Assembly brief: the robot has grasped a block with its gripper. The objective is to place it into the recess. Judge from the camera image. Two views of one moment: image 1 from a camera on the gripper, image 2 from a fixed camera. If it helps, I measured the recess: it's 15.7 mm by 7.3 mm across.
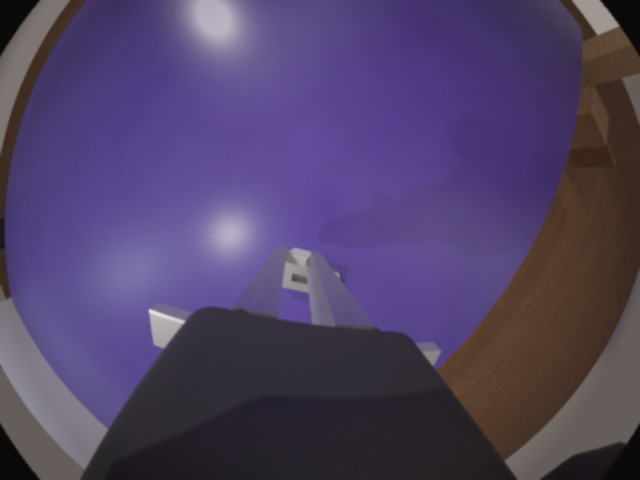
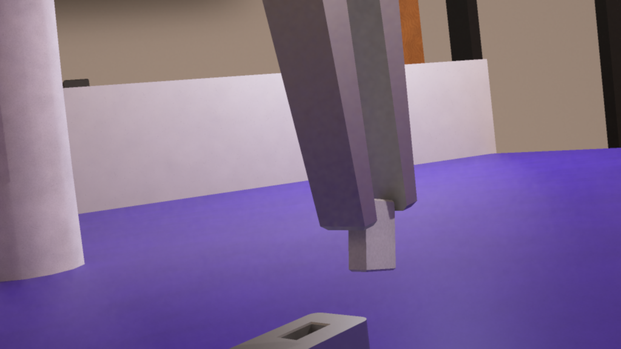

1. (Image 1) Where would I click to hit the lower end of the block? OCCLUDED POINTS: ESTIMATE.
(303, 253)
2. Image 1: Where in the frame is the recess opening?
(300, 279)
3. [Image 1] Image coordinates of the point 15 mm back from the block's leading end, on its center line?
(297, 258)
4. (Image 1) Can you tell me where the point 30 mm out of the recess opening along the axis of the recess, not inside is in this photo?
(297, 293)
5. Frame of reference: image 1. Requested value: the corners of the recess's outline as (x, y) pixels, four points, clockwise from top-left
(292, 273), (310, 277), (308, 285), (291, 281)
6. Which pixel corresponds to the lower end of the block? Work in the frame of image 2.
(372, 270)
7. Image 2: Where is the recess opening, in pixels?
(304, 330)
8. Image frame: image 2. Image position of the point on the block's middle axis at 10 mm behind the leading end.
(372, 236)
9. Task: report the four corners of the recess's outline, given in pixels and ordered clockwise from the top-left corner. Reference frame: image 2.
(278, 336), (311, 322), (328, 324), (296, 339)
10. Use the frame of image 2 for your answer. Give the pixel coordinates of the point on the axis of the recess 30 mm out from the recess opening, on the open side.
(292, 236)
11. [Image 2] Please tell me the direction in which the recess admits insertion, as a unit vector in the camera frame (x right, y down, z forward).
[0.12, 0.99, 0.05]
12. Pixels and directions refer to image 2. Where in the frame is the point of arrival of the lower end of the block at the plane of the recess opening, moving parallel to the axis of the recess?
(380, 338)
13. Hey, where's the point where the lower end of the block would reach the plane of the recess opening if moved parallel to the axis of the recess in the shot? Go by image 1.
(305, 248)
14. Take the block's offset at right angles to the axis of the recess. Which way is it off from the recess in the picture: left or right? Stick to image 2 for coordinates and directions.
Right
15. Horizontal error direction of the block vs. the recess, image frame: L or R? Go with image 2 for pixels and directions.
R
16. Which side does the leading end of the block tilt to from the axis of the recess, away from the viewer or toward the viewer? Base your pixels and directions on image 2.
toward
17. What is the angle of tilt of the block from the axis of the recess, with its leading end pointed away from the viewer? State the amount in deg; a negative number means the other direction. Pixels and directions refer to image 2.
-8.9
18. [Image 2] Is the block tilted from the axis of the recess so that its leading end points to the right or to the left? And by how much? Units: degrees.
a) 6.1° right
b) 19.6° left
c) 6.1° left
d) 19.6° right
c
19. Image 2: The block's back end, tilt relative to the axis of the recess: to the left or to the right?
right
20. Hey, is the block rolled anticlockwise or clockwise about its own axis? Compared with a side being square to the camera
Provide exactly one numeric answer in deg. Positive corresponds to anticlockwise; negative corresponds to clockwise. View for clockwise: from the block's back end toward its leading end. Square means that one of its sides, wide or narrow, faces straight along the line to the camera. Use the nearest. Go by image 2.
-35.3
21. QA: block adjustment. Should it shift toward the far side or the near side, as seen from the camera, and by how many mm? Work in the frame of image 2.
Far side, 17 mm
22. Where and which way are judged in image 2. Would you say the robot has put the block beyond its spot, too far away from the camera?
No
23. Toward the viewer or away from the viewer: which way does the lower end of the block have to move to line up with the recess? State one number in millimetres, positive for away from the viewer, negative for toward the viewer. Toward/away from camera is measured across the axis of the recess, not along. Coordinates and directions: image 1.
+28
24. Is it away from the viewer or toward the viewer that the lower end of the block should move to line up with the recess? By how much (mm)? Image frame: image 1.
28 mm away
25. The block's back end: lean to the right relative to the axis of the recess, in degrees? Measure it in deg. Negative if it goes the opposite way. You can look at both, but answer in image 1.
-10.7
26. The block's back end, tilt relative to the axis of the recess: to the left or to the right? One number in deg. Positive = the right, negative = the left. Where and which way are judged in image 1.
-10.7
